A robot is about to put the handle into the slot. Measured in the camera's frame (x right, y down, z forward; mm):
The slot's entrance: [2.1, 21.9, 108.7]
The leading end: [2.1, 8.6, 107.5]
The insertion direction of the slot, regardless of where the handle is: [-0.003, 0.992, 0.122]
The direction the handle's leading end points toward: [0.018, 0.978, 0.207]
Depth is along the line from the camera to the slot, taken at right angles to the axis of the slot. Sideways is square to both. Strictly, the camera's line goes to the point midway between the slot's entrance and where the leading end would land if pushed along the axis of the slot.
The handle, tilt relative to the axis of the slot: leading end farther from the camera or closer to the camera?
Farther
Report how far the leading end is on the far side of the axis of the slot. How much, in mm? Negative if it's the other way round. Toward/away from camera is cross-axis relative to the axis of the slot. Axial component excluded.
0.4
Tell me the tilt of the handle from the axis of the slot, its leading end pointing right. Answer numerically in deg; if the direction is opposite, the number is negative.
1
